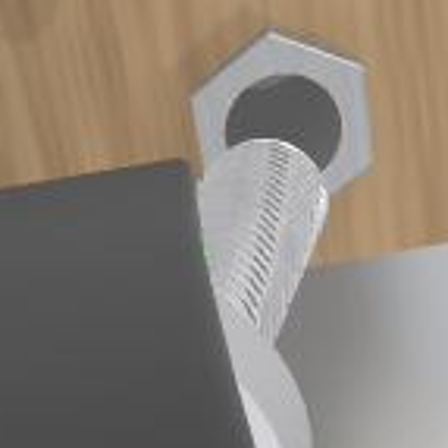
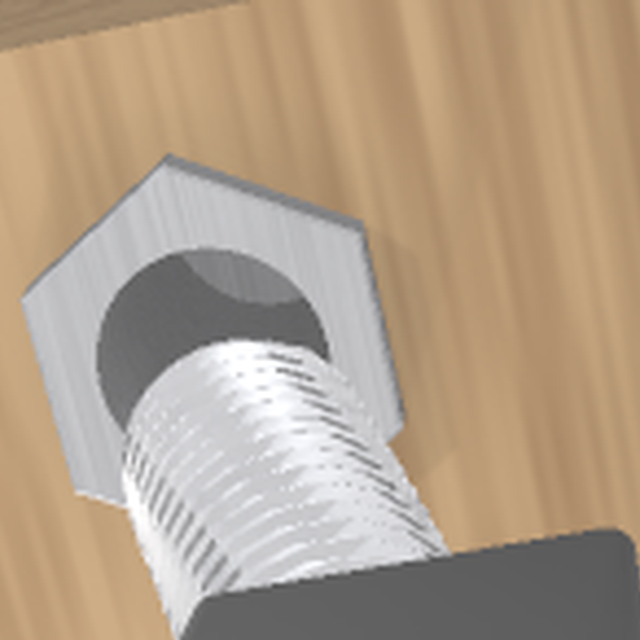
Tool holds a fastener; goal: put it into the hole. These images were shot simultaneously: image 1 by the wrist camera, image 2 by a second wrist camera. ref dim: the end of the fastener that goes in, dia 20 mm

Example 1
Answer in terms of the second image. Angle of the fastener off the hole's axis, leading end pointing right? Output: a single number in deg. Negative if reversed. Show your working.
Leading end at (245, 458)
20 mm back along its center line: (293, 560)
If it were straight, that would be at (224, 546)
The difference has a component of 70.9 px right
At about 14.3 px/mm, that's 70.9 / 14.3 = 5.0 mm
Its rear end leans asin(5.0 / 20) = 14° that way, so its leading end points left
So: -14
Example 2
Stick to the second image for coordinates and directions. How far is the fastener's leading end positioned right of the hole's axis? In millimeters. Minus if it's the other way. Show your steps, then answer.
Leading end at (245, 458), hole at (214, 366)
Gap along the axis ≈ 29.2 mm
Pushed straight in, it lands at (271, 354)
Its miss has a component of 52.1 px right
Scale that way ≈ 11.78 px/mm
Offset = 52.1 / 11.78 = 4.4 mm
So: +4.4
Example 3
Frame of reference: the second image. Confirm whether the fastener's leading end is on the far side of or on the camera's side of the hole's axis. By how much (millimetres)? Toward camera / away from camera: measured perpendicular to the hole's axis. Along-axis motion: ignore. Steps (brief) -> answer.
The second image: leading end at (245, 458), hole at (214, 366)
The first image: leading end at (266, 199), hole at (283, 132)
Let g be the gap along the axis, d the offset away from the second image's camera, and s the offset to the right in the second image
s ≈ 4.4 mm
In the second image it looks 5.8 mm out along the axis: 0.29 g + 0.96 d - 0.03 s = 5.8
In the first image it looks 9.1 mm out along the axis: 0.32 g - 0.77 d - 0.55 s = 9.1
Solving: g = 29.5 mm, d = -2.7 mm
So: camera's side, 2.7 mm
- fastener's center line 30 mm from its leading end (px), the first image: (229, 263)
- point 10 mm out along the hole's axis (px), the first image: (288, 151)
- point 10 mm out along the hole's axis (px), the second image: (203, 400)
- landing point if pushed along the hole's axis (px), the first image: (253, 138)
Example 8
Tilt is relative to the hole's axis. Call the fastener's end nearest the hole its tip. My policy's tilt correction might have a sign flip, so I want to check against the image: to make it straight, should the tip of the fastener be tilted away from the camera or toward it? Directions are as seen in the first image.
The tip should be tilted toward the camera.
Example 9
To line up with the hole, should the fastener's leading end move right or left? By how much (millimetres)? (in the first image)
right, 5.1 mm
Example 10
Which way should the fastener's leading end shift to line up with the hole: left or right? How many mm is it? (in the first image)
right, 5.1 mm
